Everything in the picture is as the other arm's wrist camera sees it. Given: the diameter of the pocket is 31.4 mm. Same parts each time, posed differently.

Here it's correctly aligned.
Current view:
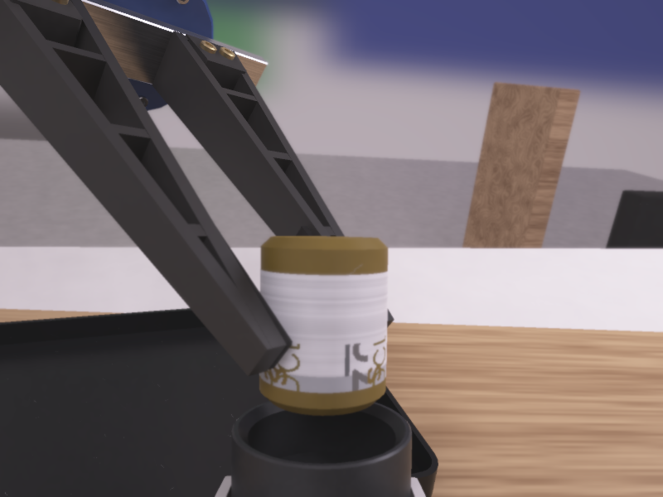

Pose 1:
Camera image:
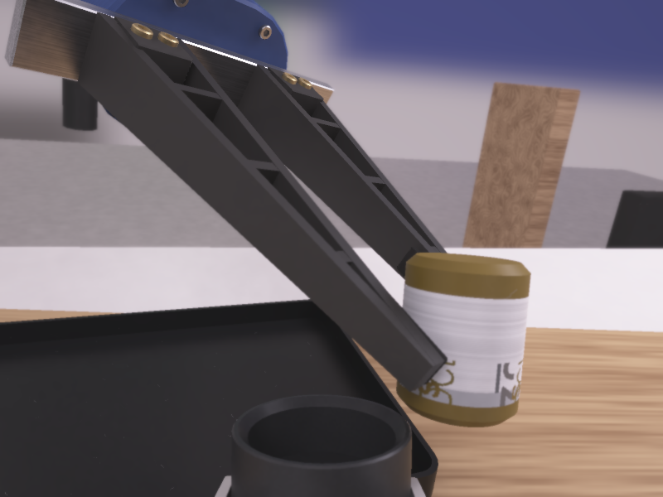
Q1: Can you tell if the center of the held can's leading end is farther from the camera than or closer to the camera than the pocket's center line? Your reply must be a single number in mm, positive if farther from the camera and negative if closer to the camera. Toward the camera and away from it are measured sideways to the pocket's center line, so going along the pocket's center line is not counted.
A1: 10.6
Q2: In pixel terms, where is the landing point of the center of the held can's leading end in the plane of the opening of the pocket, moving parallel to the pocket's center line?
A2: [454, 414]

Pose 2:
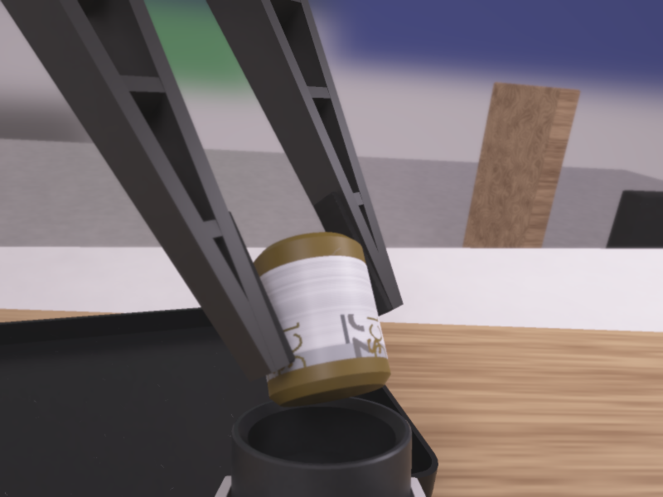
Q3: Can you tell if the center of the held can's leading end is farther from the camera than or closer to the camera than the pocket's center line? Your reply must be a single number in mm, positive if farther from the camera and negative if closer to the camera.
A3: 0.9
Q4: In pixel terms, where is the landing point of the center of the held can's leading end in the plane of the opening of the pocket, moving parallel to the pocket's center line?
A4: [332, 422]

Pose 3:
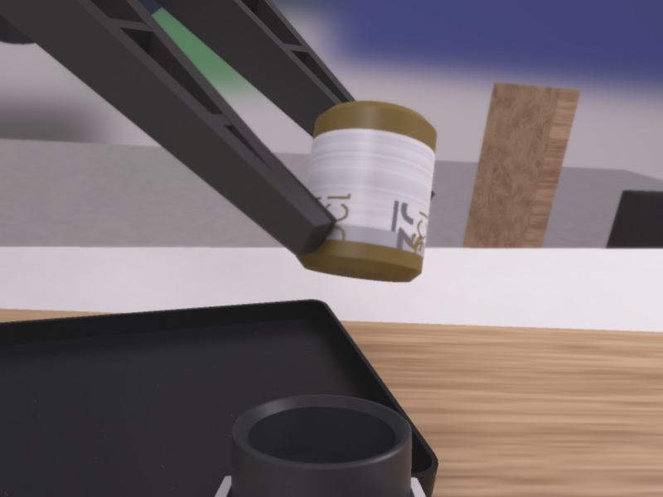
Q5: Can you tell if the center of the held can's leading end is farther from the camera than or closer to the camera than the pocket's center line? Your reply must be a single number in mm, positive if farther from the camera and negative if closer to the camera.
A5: 0.3
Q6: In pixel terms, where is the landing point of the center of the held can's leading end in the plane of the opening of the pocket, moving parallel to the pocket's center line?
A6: [354, 424]

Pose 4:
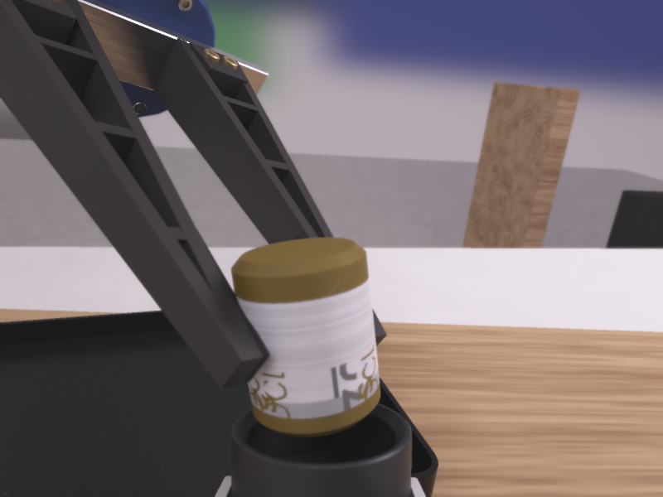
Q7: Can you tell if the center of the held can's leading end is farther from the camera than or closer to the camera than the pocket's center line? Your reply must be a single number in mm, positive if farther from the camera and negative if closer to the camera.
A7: -1.8
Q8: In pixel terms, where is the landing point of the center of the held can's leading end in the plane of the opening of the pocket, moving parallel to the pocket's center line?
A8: [317, 427]

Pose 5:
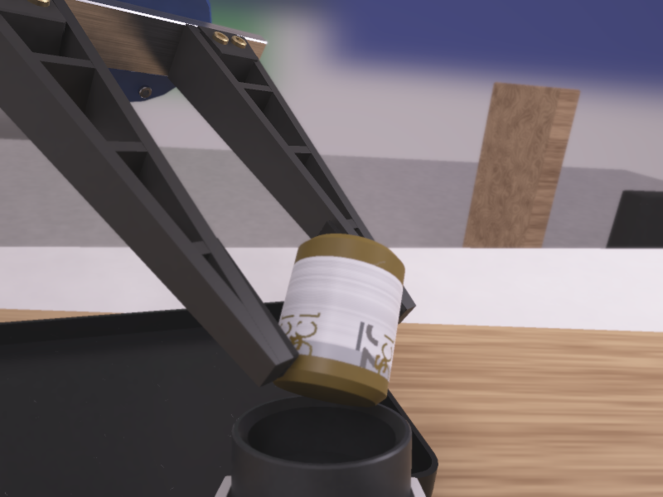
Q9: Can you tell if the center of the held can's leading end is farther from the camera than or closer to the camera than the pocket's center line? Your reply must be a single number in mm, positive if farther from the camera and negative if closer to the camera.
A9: 2.3
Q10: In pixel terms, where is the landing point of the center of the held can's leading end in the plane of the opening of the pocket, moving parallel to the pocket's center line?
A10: [323, 419]

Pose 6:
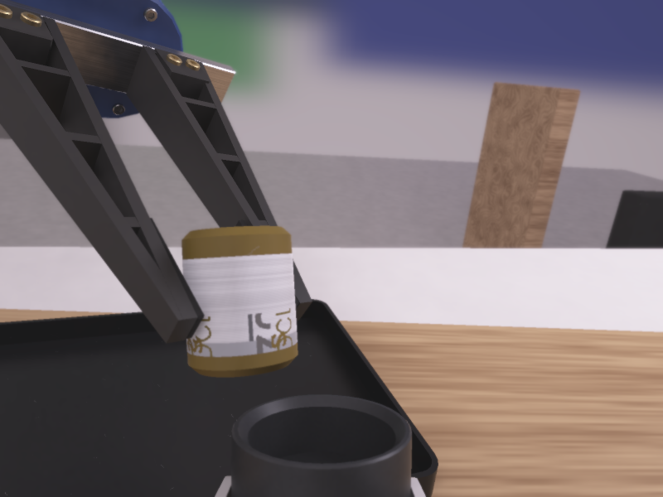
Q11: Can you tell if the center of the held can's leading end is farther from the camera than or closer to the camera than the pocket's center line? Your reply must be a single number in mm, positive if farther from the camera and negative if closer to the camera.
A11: 18.7
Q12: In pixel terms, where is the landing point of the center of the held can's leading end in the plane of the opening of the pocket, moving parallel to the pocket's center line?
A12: [244, 395]

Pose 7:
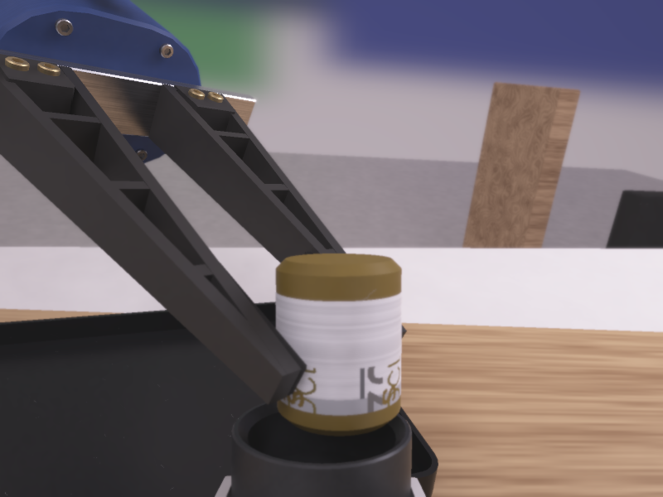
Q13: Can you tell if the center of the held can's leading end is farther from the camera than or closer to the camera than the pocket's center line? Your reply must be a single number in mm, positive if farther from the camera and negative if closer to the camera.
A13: 2.4
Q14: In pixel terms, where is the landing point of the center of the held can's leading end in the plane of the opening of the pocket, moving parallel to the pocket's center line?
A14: [338, 419]
